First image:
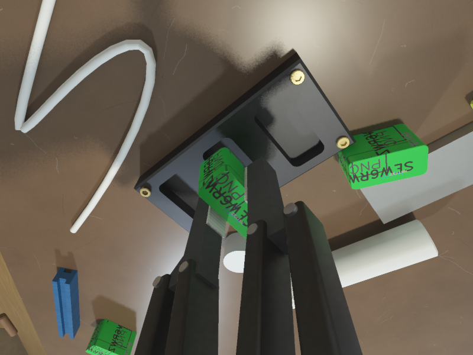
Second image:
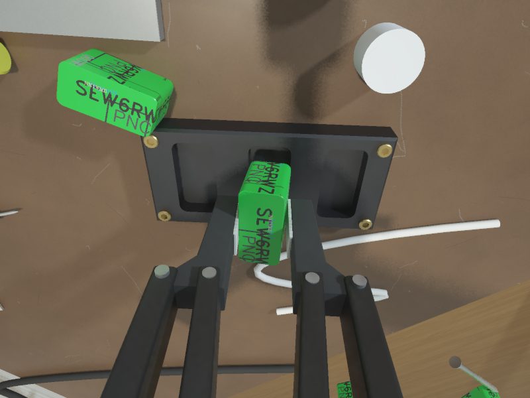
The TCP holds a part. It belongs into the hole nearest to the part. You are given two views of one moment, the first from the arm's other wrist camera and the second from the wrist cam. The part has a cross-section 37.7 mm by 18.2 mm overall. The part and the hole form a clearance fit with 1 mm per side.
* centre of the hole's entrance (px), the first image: (237, 169)
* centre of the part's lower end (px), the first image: (234, 179)
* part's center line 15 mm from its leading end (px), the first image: (236, 195)
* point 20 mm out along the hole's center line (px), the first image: (235, 191)
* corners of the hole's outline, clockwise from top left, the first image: (199, 155), (227, 134), (272, 183), (245, 200)
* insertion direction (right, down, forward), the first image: [0.03, -0.57, 0.82]
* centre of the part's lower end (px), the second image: (268, 197)
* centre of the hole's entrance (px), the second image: (268, 183)
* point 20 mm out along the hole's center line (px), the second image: (267, 207)
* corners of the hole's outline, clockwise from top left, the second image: (248, 145), (291, 147), (286, 215), (248, 214)
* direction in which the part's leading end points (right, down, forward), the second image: [0.15, -0.56, 0.81]
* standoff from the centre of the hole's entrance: 11 mm
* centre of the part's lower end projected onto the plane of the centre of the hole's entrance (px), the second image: (269, 185)
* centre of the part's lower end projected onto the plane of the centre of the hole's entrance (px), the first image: (235, 168)
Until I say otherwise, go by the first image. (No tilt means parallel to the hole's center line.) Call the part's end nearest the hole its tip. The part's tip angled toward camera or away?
away
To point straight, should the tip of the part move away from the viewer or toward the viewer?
toward
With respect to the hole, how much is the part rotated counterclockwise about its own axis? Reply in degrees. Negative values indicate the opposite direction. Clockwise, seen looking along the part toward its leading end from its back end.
-1
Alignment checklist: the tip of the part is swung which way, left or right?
left
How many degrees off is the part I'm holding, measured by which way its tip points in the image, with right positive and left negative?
-5°
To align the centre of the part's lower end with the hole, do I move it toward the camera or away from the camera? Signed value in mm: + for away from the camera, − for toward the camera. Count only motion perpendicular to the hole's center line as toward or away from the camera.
1
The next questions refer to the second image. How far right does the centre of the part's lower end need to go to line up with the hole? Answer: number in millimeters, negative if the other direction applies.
0
